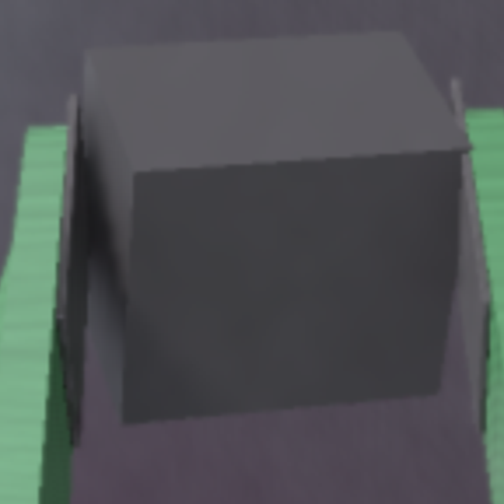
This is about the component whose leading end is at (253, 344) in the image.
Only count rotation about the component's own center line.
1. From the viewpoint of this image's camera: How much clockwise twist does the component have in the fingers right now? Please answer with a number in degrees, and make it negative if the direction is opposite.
-13
